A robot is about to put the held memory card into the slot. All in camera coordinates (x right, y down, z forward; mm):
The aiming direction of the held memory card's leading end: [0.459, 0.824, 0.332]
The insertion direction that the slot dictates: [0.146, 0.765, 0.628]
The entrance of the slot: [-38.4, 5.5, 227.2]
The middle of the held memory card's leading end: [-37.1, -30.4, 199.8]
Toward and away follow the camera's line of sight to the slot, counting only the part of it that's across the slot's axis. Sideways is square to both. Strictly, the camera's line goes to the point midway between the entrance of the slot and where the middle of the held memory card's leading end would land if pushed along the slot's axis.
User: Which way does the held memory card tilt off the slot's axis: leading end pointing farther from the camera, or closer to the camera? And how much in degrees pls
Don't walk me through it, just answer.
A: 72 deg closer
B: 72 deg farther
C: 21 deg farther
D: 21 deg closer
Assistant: D

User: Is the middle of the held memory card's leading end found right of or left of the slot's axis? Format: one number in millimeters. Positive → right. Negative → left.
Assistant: 8.0

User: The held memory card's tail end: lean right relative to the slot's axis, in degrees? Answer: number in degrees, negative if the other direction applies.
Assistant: -13
